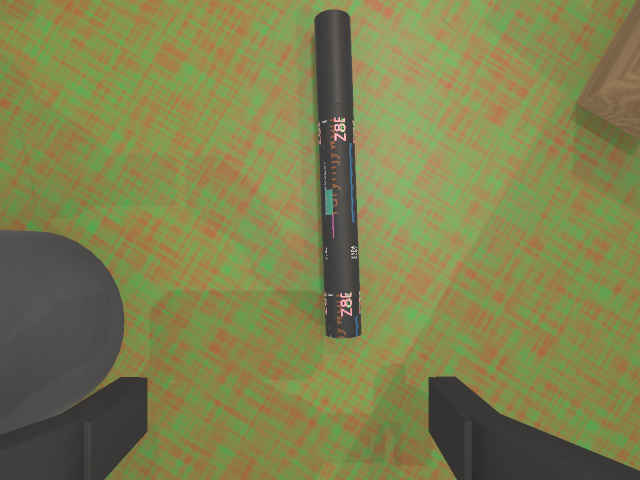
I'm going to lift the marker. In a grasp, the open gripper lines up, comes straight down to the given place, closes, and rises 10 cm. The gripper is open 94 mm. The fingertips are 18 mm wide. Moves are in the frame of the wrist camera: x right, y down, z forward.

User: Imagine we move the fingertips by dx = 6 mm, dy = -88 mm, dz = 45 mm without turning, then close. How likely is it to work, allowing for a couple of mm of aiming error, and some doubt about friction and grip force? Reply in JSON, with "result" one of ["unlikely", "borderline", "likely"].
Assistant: {"result": "likely"}

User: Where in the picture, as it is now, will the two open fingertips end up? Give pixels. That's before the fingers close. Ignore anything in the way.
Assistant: (206, 168) and (413, 168)

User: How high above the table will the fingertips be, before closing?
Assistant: 5 mm

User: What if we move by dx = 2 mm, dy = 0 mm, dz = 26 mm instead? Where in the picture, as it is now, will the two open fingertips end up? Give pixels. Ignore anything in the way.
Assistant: (183, 376) and (416, 376)

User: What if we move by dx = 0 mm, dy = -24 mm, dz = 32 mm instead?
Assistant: (181, 314) and (406, 314)

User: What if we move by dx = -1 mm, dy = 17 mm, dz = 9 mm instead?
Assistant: (156, 442) and (418, 441)

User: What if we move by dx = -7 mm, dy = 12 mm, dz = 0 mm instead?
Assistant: (128, 438) and (408, 438)

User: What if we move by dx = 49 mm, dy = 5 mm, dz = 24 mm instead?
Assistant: (298, 391) and (533, 391)

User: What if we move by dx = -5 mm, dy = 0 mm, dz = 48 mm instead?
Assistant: (183, 359) and (387, 359)
